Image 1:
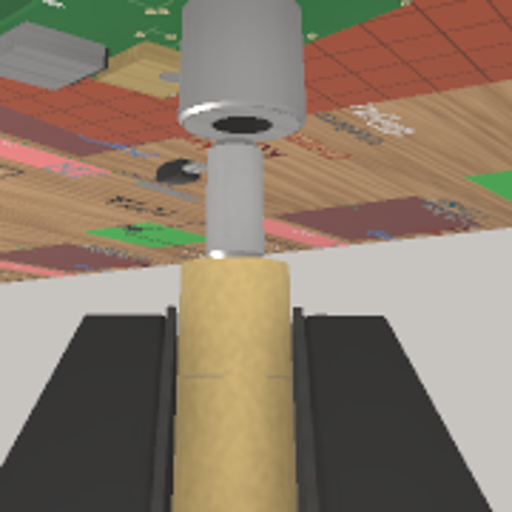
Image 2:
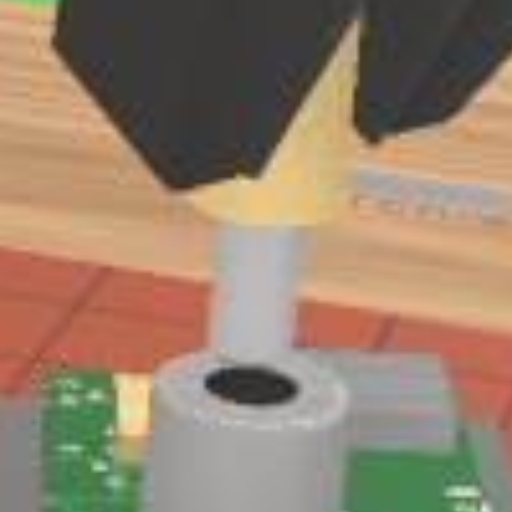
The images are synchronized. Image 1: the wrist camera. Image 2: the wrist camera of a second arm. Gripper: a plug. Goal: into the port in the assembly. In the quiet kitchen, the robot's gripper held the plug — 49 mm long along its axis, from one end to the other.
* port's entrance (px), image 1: [242, 125]
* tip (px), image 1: [234, 142]
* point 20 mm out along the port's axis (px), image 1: [243, 362]
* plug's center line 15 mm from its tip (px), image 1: [234, 315]
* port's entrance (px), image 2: [251, 387]
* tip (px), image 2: [248, 357]
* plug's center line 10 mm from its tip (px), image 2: [262, 212]
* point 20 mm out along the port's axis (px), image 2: [280, 92]
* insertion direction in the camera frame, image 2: [-0.09, 0.95, 0.29]
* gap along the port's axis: 1.4 mm
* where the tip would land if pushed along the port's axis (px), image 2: [246, 377]
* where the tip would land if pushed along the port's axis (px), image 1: [234, 128]
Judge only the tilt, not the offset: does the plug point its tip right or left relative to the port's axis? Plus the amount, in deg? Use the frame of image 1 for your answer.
0 degrees
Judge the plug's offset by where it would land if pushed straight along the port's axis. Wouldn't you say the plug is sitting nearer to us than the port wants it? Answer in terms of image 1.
No
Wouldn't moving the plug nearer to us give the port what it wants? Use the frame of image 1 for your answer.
Yes
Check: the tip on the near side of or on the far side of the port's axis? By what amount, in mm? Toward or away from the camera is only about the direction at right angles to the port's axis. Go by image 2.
1.4 mm to the far side
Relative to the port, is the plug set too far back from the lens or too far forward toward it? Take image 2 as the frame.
Too far back from the lens, 1.4 mm.
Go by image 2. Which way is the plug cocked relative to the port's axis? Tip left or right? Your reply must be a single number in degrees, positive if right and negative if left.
0
